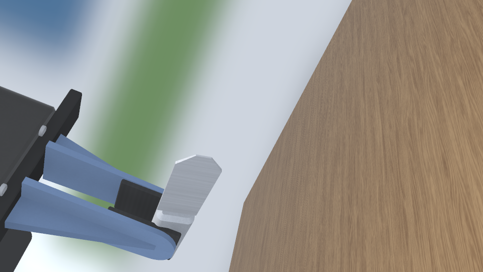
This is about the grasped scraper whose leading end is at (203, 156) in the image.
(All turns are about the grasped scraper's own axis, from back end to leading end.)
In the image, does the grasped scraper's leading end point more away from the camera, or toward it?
Toward
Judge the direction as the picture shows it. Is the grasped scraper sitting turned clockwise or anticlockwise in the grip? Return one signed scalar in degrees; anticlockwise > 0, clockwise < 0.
13.5
